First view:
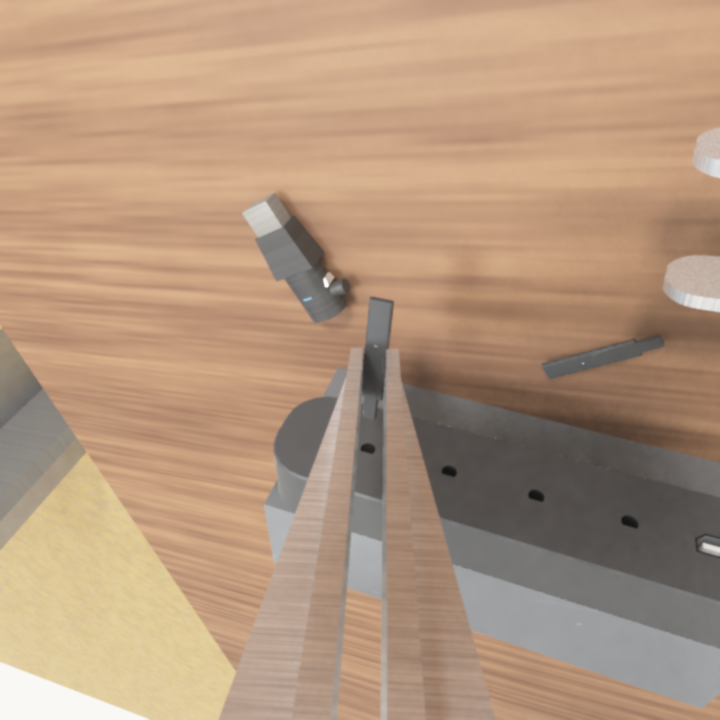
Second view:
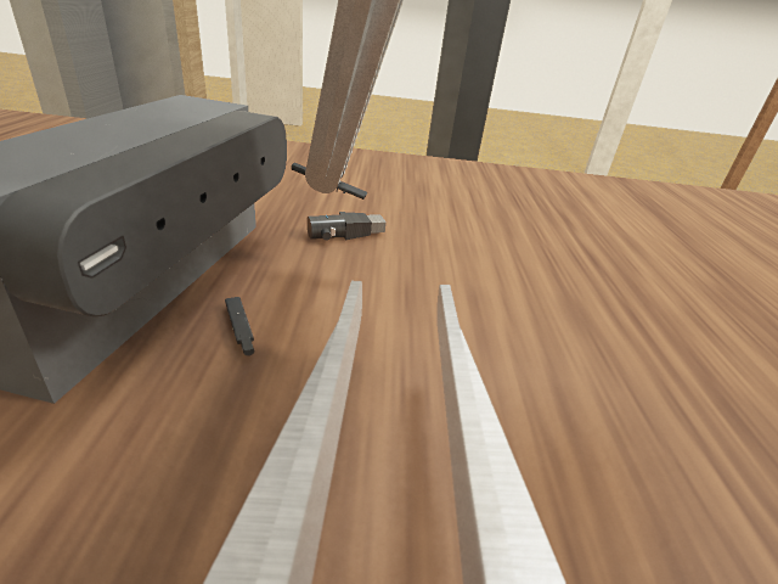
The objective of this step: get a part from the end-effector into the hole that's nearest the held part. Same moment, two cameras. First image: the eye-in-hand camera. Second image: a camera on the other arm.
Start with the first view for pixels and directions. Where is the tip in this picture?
(369, 416)
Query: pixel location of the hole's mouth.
(367, 449)
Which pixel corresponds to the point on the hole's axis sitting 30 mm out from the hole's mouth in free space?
(370, 369)
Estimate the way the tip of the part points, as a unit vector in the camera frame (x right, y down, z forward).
[-0.08, 0.87, 0.49]
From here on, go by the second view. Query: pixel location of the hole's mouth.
(262, 160)
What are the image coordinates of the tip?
(292, 165)
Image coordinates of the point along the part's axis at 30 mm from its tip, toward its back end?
(359, 193)
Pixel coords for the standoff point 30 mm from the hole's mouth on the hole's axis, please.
(330, 172)
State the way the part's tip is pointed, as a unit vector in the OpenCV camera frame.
[-0.92, -0.38, -0.02]
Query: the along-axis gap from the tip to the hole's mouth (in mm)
13 mm
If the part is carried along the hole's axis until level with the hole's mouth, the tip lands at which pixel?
(262, 160)
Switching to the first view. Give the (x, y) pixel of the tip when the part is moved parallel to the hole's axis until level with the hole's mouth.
(368, 449)
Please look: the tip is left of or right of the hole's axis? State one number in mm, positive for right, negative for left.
0
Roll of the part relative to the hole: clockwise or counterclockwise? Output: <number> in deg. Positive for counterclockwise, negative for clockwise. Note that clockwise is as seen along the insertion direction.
0
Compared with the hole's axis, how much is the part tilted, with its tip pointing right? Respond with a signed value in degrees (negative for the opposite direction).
-3
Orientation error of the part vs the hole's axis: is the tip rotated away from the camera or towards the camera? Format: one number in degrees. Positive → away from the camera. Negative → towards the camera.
-13
